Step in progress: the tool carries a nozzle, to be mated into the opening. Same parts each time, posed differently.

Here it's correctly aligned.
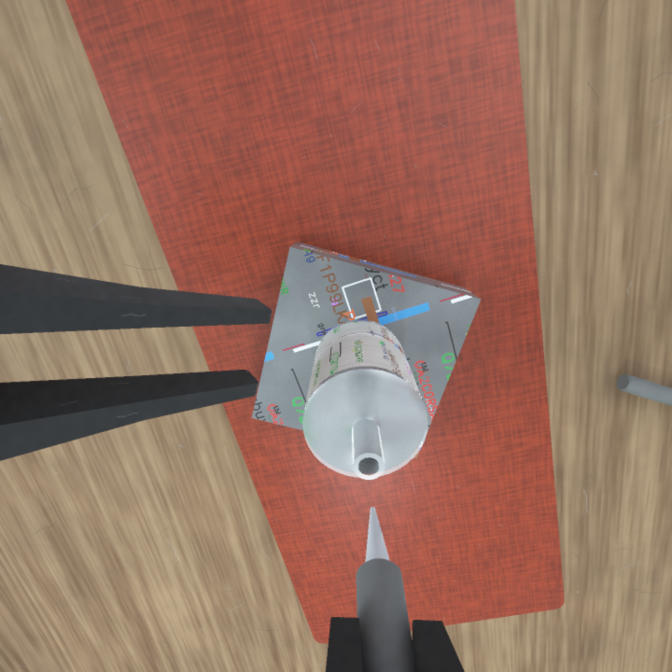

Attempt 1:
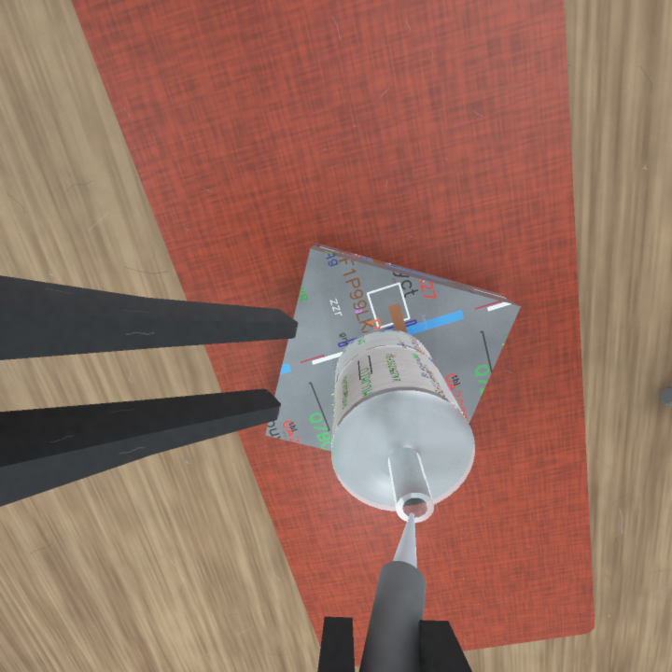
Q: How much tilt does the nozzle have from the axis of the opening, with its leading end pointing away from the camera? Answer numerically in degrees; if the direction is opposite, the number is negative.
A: 5
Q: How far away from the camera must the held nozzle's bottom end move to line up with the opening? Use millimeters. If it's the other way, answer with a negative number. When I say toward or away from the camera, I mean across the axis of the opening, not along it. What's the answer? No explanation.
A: -2.0
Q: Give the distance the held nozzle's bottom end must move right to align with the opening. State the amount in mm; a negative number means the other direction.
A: 1.5

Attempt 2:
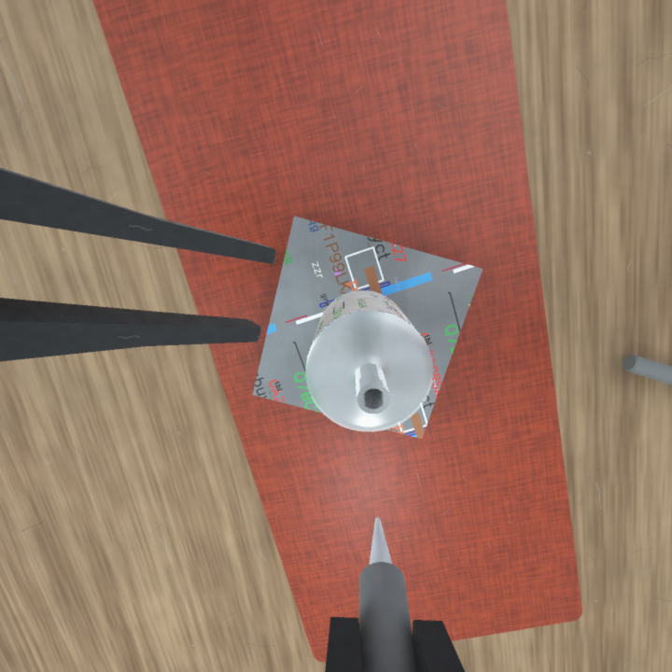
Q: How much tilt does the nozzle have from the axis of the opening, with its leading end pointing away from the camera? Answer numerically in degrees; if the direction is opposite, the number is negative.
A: 1
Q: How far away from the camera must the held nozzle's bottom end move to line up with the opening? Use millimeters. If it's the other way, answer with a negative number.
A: -34.3
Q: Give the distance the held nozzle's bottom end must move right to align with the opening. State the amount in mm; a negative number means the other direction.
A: 4.6
